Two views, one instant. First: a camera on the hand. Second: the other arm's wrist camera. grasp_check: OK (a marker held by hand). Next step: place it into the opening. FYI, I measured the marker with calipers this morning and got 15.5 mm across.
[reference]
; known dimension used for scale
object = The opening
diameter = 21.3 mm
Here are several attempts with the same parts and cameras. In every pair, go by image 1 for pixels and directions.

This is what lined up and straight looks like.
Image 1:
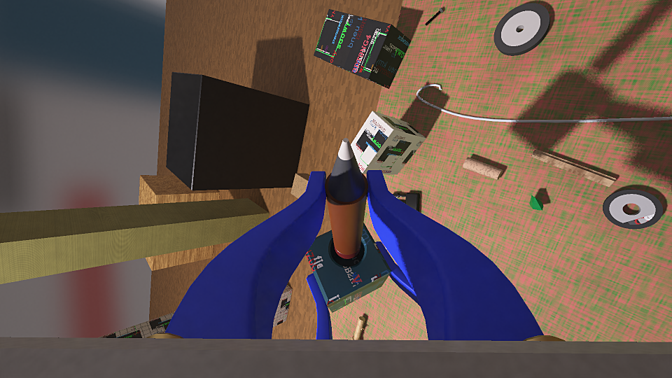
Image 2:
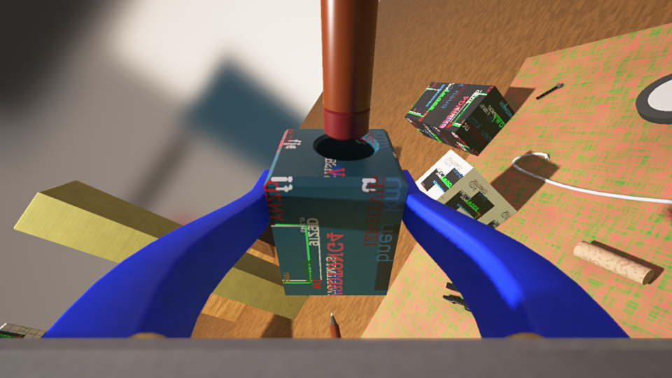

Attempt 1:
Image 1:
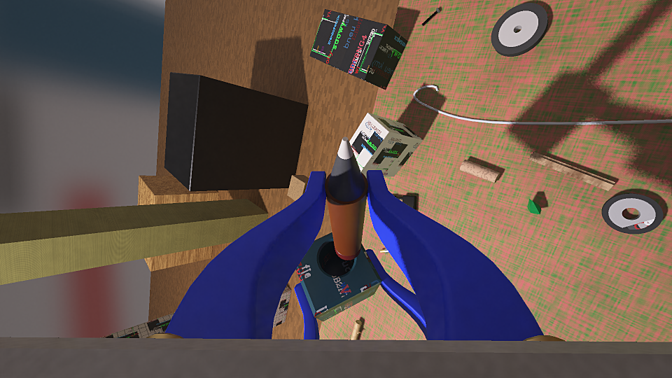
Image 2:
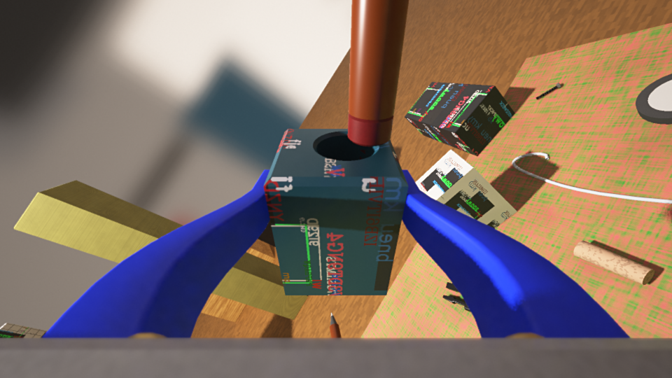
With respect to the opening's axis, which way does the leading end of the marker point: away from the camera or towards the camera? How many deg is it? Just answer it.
towards, 1°

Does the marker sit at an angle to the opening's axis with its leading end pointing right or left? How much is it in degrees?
0°

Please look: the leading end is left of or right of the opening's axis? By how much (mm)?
right, 7 mm

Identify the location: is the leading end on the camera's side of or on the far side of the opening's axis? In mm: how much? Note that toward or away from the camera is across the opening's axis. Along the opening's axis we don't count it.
far side, 5 mm
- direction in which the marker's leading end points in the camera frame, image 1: [0.05, 0.50, 0.86]

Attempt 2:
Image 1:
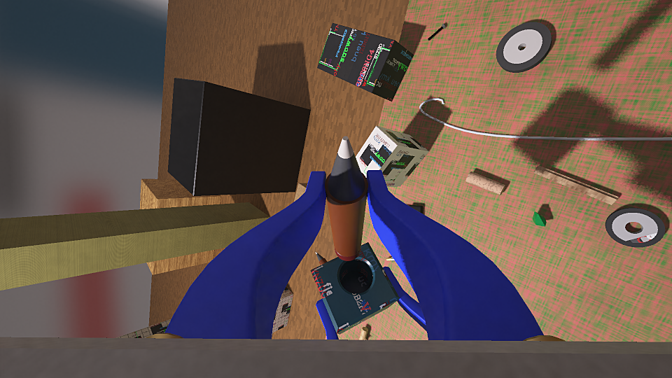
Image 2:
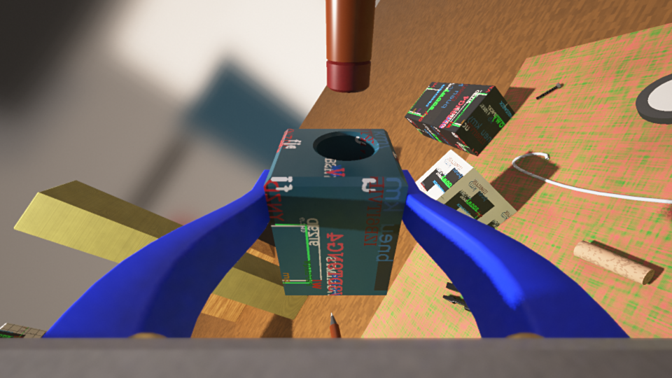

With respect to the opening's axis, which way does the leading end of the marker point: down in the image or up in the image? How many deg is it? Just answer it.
down, 1°

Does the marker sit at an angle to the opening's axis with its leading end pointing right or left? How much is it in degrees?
0°

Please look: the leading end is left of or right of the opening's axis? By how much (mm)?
left, 5 mm

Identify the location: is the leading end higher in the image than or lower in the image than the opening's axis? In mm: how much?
higher, 12 mm
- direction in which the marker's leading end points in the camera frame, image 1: [0.04, 0.51, 0.86]
